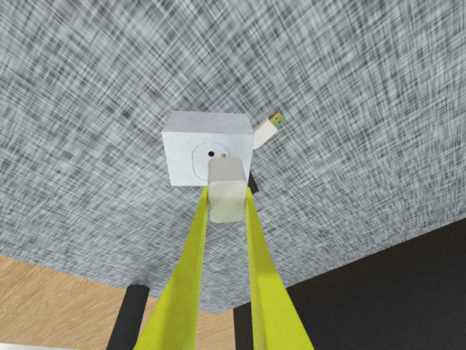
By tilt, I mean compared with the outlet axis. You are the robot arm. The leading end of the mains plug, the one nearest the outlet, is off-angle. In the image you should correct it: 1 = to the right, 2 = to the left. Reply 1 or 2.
1
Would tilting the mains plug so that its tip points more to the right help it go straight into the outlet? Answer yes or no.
yes
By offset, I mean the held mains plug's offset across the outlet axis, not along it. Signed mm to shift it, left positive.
10.3 mm
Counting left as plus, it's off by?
-10.3 mm
